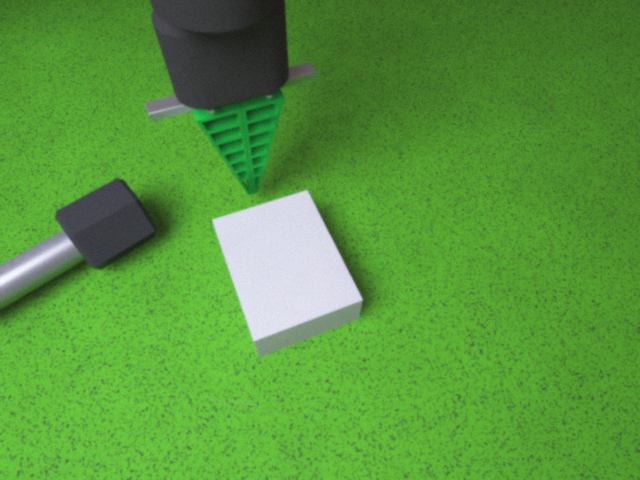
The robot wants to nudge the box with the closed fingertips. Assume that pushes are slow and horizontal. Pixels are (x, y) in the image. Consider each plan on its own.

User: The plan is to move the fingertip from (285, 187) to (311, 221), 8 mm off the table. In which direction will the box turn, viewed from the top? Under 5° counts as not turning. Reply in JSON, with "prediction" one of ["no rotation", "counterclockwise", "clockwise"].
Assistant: {"prediction": "clockwise"}

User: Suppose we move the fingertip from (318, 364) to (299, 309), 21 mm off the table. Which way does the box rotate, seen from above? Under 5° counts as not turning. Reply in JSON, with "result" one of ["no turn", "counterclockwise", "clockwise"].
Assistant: {"result": "no turn"}

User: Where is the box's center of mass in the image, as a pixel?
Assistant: (284, 268)

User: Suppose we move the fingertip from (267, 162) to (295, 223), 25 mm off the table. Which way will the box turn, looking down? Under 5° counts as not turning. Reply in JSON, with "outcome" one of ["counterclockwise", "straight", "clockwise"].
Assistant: {"outcome": "clockwise"}

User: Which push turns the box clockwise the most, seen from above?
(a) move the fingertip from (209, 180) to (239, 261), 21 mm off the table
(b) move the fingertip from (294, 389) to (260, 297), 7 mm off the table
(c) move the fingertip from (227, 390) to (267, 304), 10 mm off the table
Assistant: (b)

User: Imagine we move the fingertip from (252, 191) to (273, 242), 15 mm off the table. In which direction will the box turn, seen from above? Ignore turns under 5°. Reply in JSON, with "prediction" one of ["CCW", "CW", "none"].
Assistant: {"prediction": "none"}
